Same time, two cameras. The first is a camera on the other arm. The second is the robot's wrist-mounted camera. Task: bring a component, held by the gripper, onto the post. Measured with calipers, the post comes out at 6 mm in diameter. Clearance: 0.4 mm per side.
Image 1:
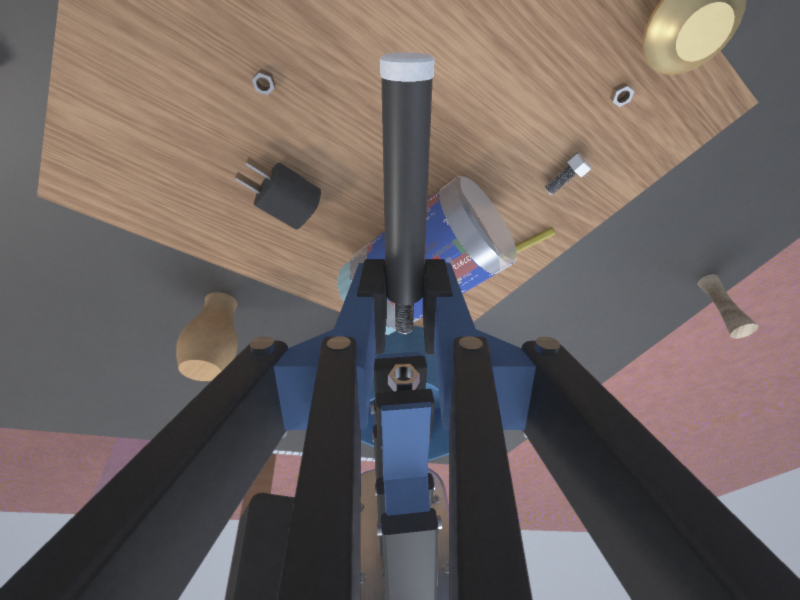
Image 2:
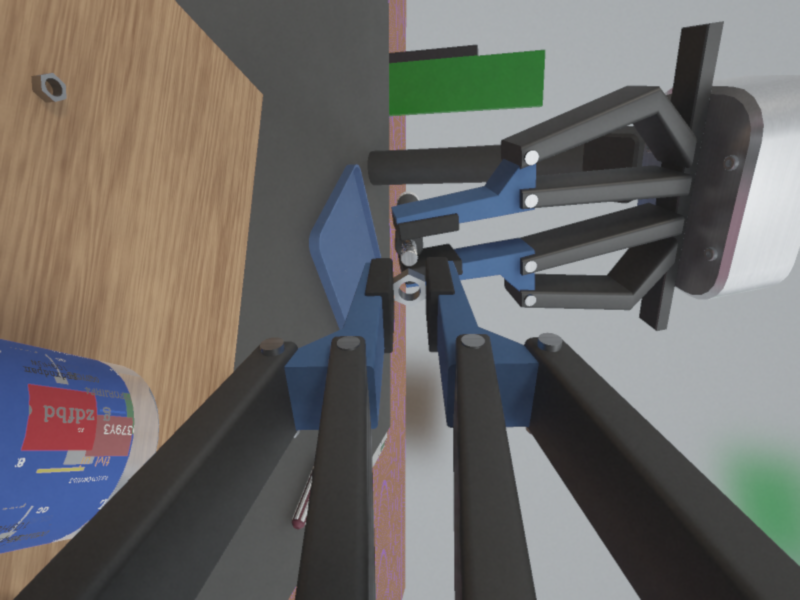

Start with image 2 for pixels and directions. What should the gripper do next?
It's lined up and straight, so push it straight on.
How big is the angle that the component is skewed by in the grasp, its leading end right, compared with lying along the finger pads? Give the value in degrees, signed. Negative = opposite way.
0
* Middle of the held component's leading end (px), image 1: (403, 373)
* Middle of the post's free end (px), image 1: (404, 327)
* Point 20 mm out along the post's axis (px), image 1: (403, 371)
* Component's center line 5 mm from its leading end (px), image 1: (403, 383)
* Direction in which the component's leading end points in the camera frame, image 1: [0.01, -0.81, -0.59]
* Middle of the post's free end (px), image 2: (409, 258)
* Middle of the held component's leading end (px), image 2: (409, 283)
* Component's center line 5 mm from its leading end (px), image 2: (409, 291)
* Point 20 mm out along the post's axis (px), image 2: (409, 282)
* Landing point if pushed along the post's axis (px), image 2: (409, 258)
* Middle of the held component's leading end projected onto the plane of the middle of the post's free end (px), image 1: (404, 327)
